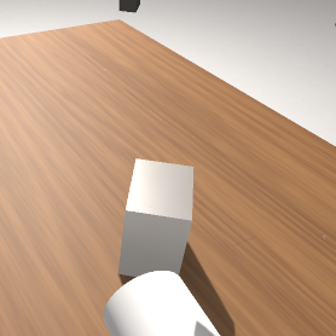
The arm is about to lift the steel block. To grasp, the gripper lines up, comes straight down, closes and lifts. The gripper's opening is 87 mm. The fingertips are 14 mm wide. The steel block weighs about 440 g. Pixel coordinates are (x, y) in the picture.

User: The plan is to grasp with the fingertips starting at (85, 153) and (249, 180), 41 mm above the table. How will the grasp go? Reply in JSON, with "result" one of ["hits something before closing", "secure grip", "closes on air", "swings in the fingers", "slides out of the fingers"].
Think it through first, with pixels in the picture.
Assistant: Way in: clear.
The fingers overlap it by 3 mm from their tips.
Width at the pads: 29 mm
Once gripped, the pads press on it head-on.
Weight: about 440 g
Center of mass: (155, 220), 19 mm horizontally from the middle of where it's gripped
The pads can hold that.
Answer: {"result": "secure grip"}
